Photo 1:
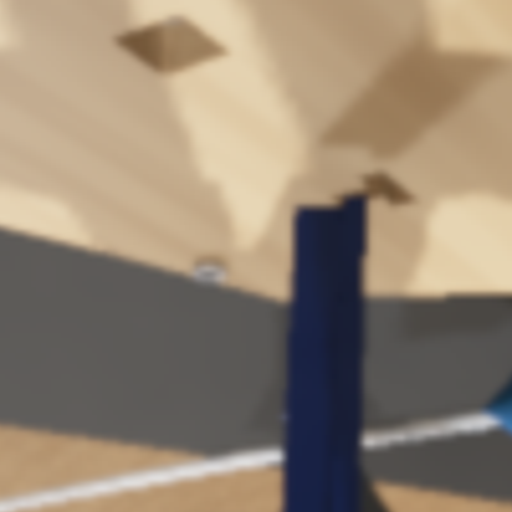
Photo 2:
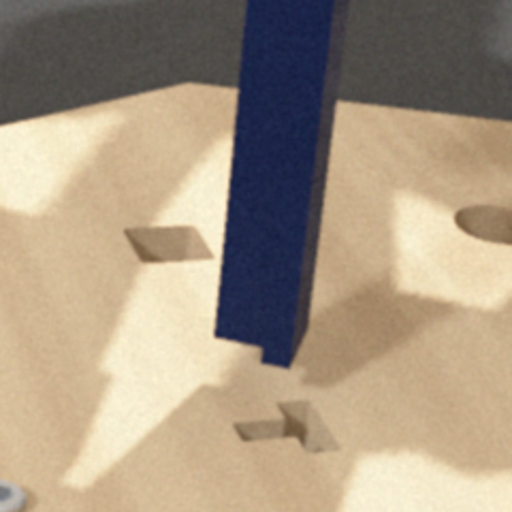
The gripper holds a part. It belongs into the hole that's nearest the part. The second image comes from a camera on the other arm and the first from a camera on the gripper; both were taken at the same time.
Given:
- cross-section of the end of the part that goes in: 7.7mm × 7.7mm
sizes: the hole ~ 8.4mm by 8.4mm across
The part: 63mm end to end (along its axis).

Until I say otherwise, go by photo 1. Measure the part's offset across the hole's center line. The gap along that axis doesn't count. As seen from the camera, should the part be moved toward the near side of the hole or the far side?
far
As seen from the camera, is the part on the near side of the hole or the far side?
near
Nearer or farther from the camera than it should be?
nearer
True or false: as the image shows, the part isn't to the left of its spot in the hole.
False
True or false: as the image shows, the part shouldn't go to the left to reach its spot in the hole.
True
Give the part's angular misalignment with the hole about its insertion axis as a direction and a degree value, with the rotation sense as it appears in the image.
clockwise 32.4 deg
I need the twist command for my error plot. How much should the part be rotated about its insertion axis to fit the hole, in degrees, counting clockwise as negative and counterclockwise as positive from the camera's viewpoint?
32.4°
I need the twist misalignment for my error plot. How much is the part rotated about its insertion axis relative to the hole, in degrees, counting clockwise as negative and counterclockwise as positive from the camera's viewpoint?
-32.4°
